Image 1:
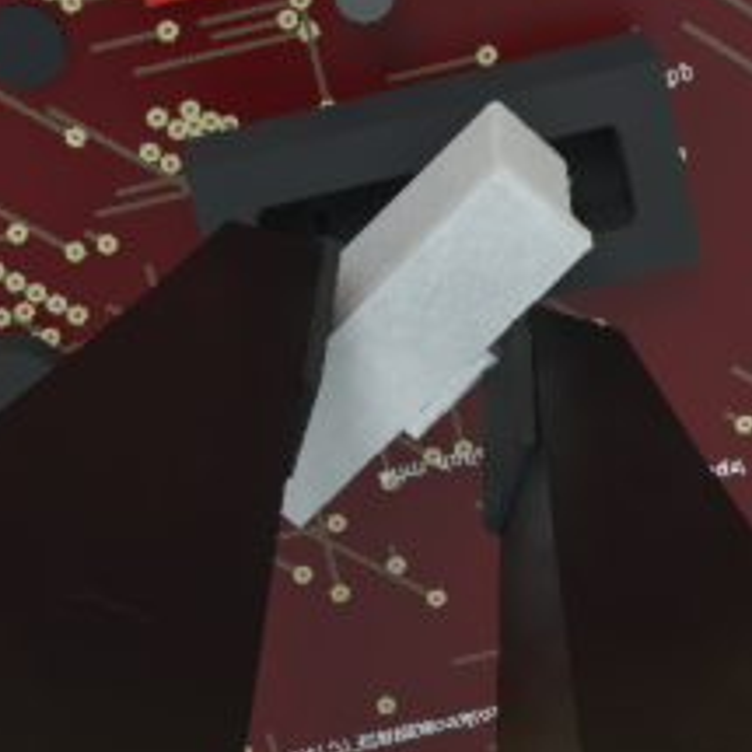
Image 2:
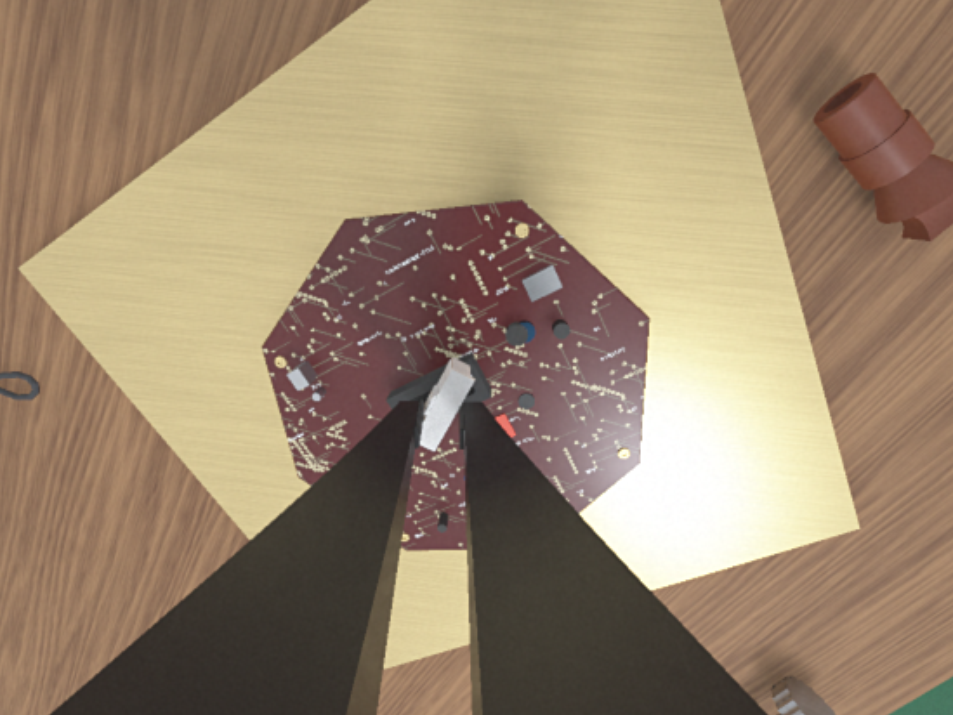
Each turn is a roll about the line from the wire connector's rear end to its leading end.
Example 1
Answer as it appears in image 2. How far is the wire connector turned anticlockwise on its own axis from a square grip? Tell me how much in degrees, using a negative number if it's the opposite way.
-26
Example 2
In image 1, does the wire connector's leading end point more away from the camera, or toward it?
Away
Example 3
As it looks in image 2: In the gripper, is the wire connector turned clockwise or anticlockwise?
Clockwise
